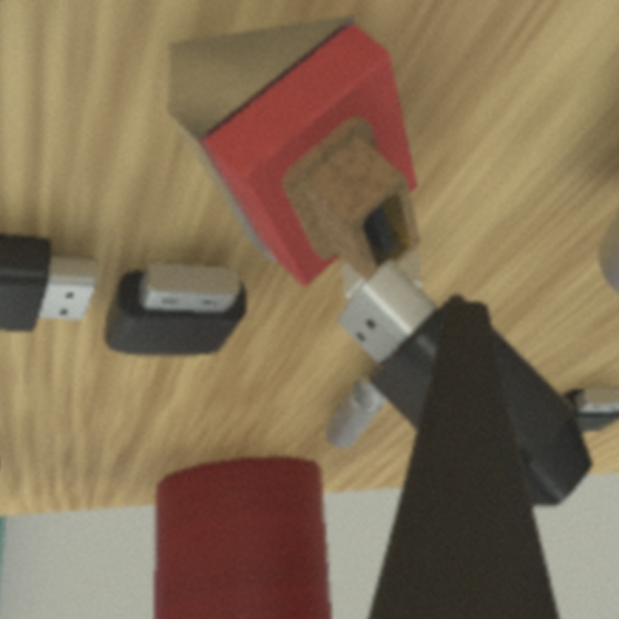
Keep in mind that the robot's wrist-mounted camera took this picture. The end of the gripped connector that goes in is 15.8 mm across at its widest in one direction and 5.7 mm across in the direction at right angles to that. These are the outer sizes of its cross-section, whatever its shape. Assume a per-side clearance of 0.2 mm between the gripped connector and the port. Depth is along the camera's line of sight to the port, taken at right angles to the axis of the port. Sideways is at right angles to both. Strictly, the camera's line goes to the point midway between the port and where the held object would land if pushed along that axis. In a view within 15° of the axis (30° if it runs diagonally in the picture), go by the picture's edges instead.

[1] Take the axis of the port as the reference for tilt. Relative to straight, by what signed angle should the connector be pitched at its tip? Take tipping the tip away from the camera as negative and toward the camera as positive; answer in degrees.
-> -19°
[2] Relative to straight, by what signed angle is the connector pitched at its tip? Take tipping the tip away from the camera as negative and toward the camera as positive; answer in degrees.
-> +19°
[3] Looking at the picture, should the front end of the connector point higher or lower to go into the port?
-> lower
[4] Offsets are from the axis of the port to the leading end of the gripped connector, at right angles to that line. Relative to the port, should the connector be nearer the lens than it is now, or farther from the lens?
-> Farther
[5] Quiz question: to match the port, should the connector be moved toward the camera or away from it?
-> Away from it
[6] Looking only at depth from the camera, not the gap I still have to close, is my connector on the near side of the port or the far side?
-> It's on the near side.
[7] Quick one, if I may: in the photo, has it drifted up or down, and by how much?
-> Down, 7.0 mm
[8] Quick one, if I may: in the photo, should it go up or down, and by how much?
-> Up, 7.0 mm
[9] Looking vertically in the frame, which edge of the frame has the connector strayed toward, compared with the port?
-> The bottom edge
